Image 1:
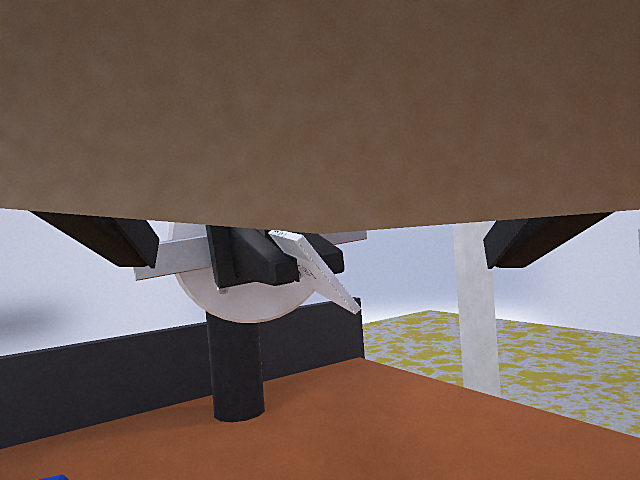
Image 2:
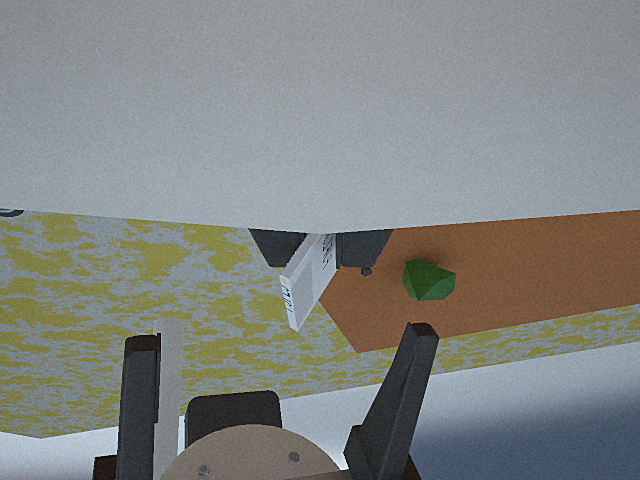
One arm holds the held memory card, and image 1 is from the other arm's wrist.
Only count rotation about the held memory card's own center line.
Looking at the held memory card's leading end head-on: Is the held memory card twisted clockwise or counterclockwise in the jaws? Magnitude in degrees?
31° counterclockwise
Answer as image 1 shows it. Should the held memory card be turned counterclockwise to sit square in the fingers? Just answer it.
no
